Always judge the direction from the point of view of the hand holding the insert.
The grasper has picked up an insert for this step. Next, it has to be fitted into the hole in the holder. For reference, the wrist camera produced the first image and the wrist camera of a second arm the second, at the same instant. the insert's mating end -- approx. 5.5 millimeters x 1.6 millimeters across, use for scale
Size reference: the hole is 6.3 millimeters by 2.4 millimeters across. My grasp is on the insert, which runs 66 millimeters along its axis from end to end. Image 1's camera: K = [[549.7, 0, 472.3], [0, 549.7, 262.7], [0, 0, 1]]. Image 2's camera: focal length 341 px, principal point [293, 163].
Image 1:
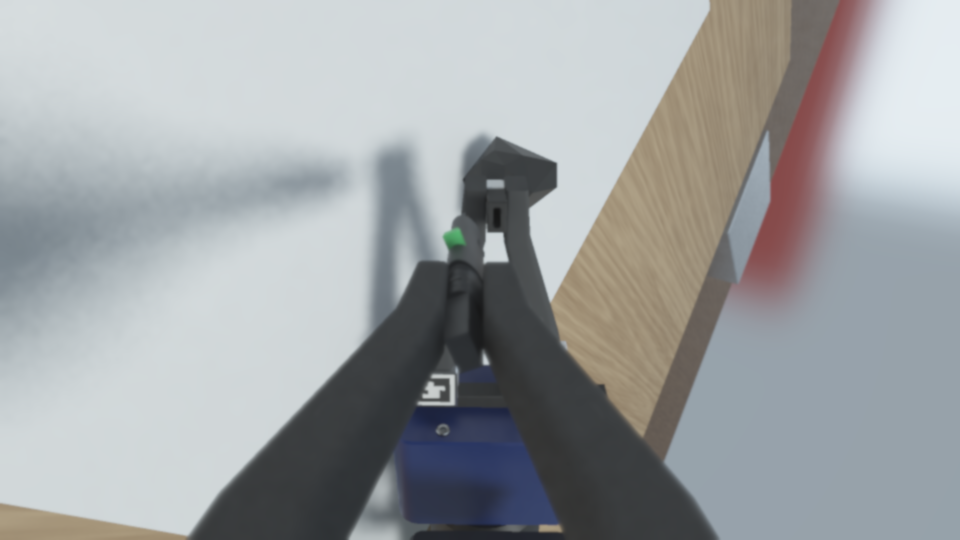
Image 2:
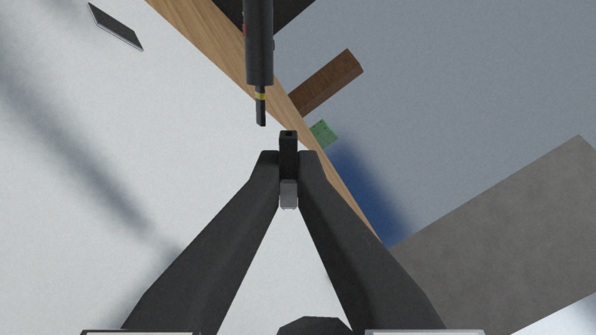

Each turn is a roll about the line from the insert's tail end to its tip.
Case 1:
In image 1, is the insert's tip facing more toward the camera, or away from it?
Away
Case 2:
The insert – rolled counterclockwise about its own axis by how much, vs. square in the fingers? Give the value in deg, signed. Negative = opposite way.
21
